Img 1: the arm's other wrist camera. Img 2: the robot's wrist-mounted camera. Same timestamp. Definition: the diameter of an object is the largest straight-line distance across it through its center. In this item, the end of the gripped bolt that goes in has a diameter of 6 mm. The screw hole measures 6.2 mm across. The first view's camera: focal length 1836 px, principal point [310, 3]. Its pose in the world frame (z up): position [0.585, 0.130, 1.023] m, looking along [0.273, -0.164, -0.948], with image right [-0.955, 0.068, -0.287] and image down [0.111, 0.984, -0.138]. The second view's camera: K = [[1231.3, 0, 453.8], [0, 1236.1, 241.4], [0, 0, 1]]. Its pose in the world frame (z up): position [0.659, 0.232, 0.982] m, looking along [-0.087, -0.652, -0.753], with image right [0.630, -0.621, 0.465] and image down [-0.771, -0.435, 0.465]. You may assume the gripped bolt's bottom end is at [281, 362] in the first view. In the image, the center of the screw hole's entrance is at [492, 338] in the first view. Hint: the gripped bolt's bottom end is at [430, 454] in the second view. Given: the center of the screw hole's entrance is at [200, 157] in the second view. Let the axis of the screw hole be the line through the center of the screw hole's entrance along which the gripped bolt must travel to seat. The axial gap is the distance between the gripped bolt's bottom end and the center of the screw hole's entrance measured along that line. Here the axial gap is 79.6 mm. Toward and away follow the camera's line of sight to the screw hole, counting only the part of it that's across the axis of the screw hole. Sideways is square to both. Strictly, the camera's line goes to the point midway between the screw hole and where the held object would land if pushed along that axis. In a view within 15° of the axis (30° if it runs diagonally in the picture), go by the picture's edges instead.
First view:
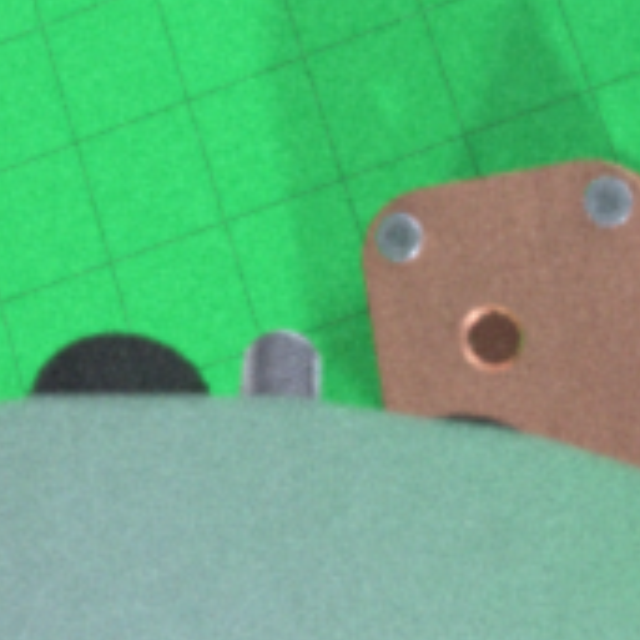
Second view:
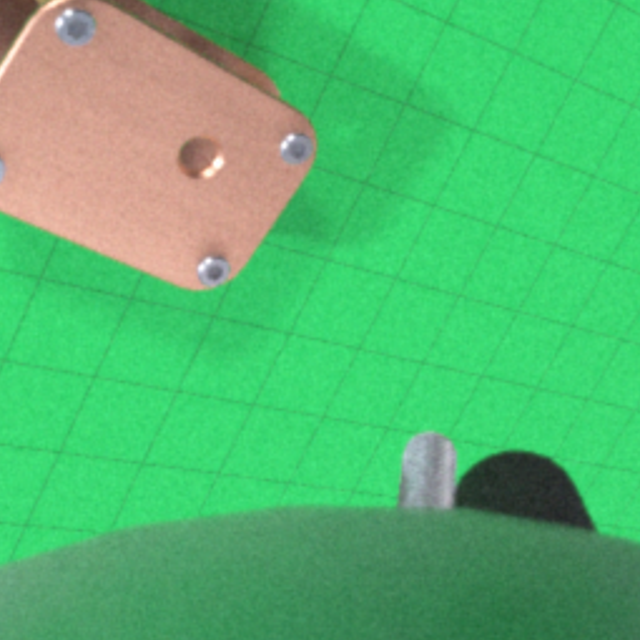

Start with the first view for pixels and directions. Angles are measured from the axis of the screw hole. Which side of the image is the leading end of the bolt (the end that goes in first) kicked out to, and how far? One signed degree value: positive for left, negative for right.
13°
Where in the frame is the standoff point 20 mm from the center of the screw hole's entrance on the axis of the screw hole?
[456, 344]
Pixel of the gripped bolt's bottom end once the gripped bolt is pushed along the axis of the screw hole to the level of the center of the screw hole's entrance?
[488, 330]
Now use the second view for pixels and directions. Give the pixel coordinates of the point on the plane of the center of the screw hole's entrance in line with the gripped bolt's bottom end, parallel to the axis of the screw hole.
[206, 157]
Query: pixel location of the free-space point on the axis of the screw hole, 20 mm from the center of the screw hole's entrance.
[242, 213]
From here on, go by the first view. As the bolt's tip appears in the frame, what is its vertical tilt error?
Tip tilted up
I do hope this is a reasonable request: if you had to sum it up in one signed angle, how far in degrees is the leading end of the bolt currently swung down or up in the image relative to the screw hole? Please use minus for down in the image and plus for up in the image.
+28°
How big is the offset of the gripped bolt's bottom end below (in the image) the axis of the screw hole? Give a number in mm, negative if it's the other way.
-0.9
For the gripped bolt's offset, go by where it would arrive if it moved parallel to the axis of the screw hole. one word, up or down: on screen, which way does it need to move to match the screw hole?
down
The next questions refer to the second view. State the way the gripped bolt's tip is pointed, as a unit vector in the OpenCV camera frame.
[0.03, -0.34, 0.94]
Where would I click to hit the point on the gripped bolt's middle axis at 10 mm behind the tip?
[426, 502]
